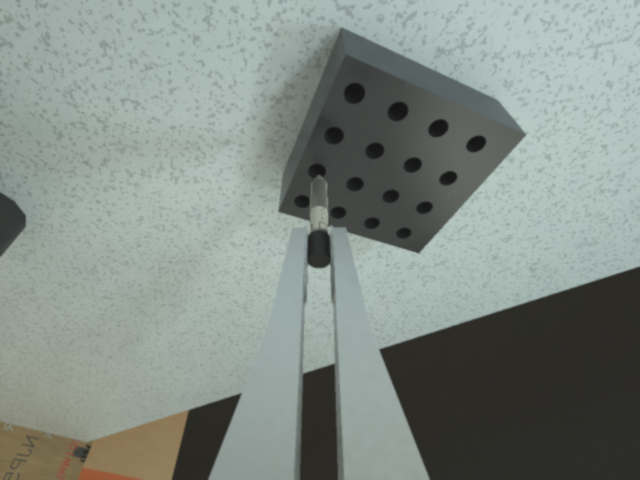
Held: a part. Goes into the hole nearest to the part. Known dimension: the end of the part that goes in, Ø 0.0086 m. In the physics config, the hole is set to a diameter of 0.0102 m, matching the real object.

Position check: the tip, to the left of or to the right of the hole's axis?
Right
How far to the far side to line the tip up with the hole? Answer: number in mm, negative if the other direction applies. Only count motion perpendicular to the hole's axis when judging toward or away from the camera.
-2.0
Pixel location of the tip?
x=319, y=176
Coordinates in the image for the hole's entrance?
x=317, y=171
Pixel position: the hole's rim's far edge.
x=317, y=178
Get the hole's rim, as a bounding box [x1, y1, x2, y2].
[307, 163, 326, 178]
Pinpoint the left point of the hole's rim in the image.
x=307, y=171
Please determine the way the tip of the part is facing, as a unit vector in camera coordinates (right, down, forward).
[0.00, -0.71, 0.71]
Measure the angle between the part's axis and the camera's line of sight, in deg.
36
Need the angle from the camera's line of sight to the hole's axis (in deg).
35
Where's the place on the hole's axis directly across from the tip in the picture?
x=317, y=173
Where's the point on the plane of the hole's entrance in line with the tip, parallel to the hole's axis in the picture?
x=319, y=174
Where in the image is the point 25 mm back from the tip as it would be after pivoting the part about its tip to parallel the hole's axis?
x=319, y=205
